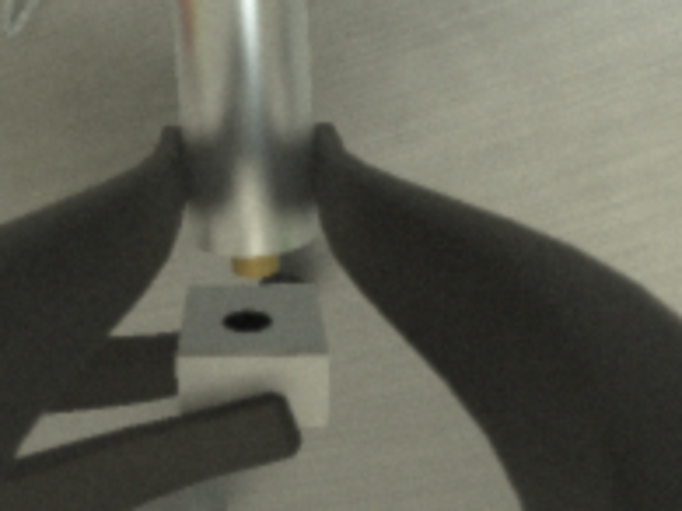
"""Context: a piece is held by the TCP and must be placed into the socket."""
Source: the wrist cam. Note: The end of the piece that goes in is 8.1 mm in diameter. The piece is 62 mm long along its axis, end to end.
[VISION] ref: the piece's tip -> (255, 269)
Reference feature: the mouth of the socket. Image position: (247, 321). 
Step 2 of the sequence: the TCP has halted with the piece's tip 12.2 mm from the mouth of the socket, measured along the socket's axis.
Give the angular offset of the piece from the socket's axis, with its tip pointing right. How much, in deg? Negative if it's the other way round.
2
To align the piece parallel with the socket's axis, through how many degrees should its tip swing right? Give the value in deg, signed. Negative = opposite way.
-2
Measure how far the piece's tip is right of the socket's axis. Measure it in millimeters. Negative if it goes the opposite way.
1.6
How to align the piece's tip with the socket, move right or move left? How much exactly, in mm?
1.6 mm left
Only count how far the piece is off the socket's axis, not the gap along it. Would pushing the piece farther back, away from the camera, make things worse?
No
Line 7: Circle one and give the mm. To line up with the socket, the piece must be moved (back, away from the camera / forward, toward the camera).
Back, away from the camera, 3.9 mm
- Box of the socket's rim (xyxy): [222, 310, 272, 333]
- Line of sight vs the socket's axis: 62°
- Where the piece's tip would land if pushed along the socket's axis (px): (256, 331)
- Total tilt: 4°
